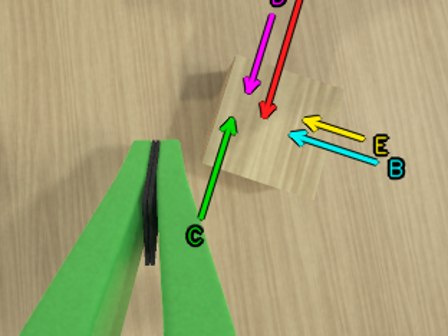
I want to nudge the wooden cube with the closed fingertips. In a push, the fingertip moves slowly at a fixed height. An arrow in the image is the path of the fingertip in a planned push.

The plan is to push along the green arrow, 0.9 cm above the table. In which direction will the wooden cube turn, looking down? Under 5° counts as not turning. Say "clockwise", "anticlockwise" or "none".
clockwise
